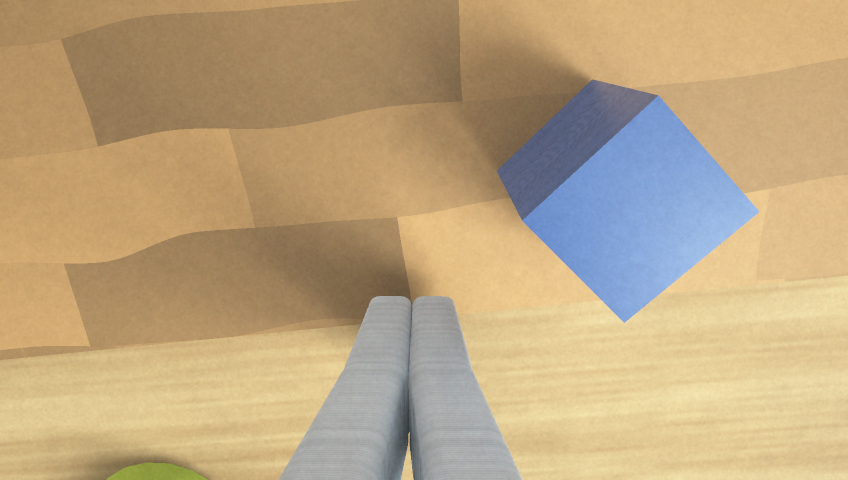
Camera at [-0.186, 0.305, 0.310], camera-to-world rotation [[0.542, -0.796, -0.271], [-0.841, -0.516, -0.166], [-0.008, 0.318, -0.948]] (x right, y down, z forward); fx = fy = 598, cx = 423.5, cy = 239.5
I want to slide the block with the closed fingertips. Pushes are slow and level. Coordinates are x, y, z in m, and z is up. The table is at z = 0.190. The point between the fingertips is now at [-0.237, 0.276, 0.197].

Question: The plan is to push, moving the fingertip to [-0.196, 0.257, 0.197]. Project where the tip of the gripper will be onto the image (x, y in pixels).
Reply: [606, 227]

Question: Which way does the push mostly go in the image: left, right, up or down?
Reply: right

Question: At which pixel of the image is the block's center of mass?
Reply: [606, 188]

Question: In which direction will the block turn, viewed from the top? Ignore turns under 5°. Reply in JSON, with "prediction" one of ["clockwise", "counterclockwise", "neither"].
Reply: {"prediction": "counterclockwise"}
